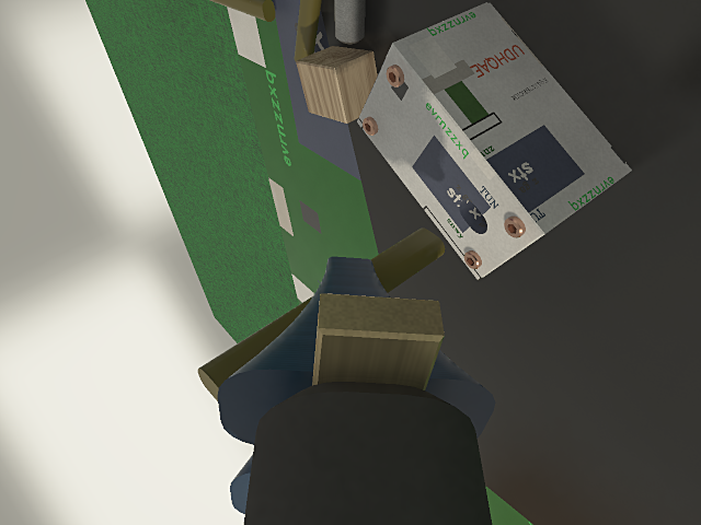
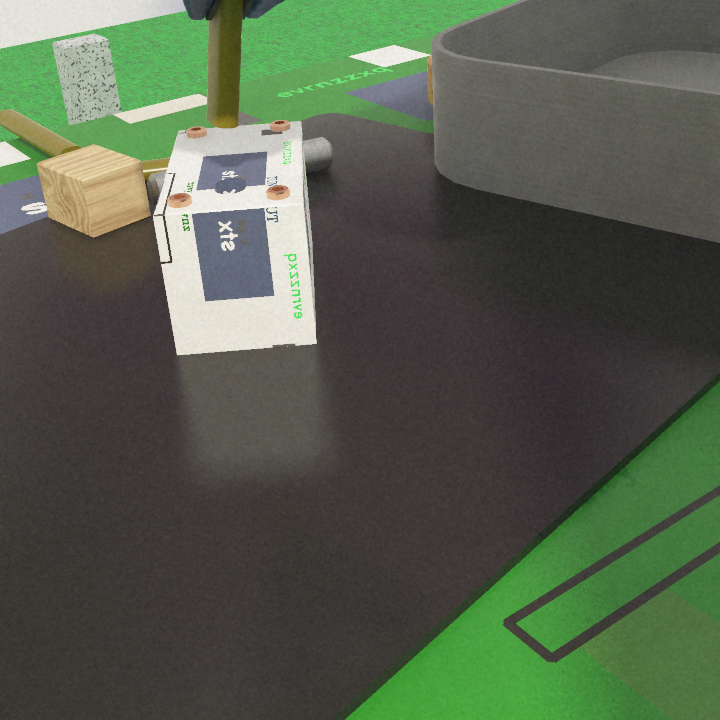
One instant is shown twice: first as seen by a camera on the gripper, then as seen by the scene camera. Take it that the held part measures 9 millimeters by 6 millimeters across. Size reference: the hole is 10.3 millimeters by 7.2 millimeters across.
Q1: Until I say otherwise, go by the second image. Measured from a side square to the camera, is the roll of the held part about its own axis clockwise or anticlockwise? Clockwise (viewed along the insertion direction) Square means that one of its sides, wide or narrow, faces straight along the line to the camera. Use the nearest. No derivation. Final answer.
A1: anticlockwise
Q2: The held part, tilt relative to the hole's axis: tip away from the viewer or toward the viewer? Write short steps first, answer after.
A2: If it were straight, the held part would be seen about 73° from end-on
It's seen about 71° from end-on
Its rear end leans 73 - 71 = 2° toward the viewer, so its tip points away from the viewer
Final answer: away
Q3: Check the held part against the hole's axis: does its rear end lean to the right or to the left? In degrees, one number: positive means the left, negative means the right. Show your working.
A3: Tip at (222, 121)
20 mm back along its center line: (225, 31)
If it were straight, that would be at (210, 30)
The difference has a component of 14.5 px to the right
At about 4.7 px/mm, that's 14.5 / 4.7 = 3.1 mm
Its rear end leans asin(3.1 / 20) = 9° that way, so its tip points to the left
Final answer: -9
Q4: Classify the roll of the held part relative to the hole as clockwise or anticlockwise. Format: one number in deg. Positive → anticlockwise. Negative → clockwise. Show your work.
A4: Across its tip, its midline runs from (209, 122) to (235, 121)
Matched to the hole, that would run from (209, 120) to (235, 122)
So it's rolled about 24° anticlockwise
Final answer: 24
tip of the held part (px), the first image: (430, 242)
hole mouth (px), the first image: (473, 217)
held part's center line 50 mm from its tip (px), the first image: (271, 347)
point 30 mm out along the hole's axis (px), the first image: (386, 274)
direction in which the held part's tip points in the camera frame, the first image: [0.71, -0.44, 0.55]
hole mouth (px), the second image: (230, 185)
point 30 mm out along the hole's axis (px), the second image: (213, 54)
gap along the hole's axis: 14.9 mm
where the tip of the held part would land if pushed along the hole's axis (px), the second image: (230, 184)
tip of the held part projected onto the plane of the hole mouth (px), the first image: (471, 215)
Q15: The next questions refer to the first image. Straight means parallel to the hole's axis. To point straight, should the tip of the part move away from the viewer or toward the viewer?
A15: toward
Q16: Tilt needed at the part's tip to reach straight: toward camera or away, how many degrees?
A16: Toward, 9°
